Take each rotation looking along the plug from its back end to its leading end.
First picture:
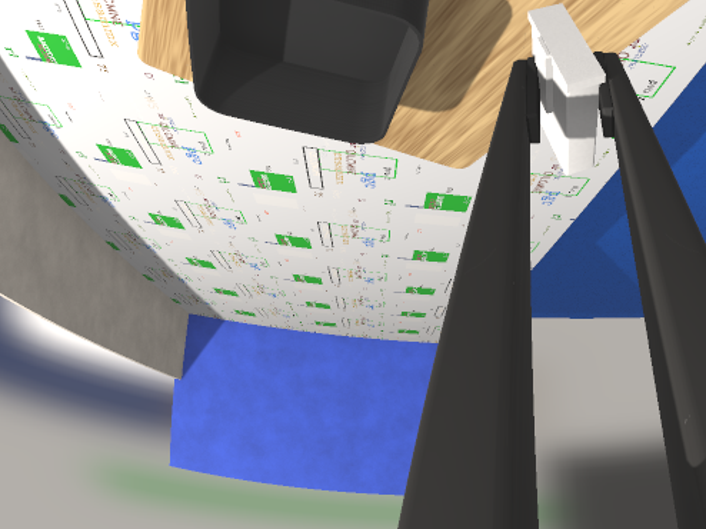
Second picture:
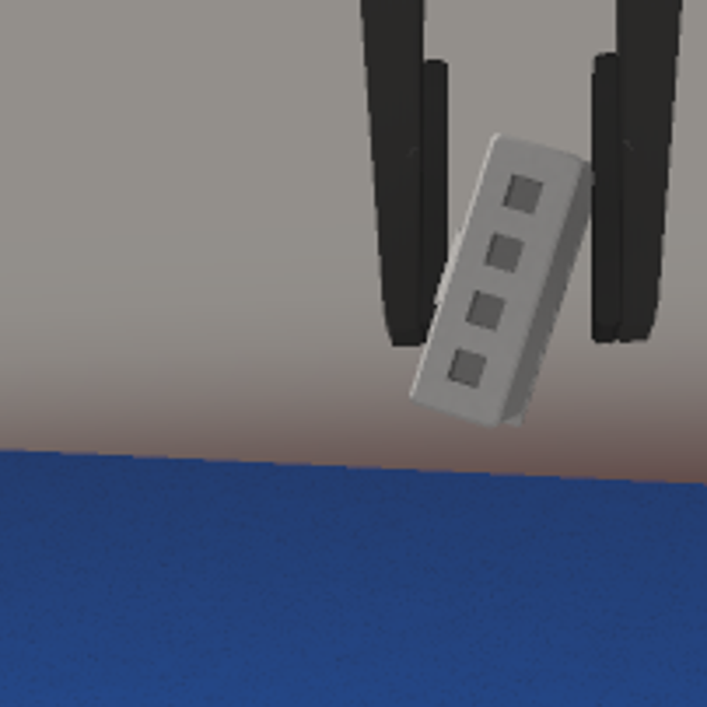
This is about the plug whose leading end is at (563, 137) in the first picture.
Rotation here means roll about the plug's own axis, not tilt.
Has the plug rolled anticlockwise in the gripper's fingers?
Yes
